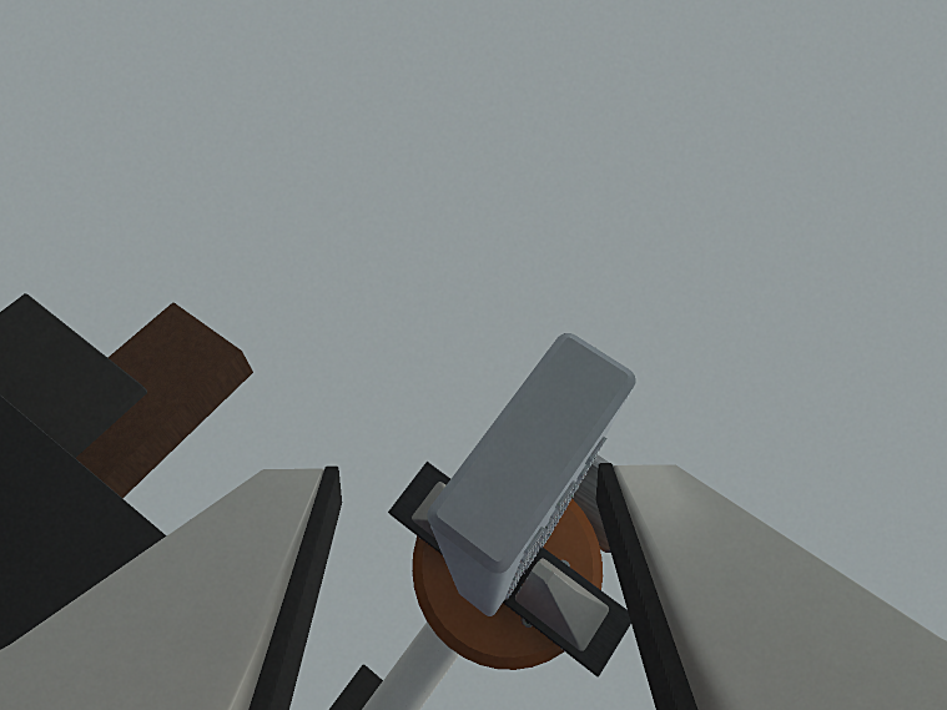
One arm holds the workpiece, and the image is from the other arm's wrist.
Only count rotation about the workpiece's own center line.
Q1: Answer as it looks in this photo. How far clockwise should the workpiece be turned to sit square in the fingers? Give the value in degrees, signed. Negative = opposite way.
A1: 0

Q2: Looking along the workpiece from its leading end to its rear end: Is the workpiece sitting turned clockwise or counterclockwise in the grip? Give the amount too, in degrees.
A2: 0°
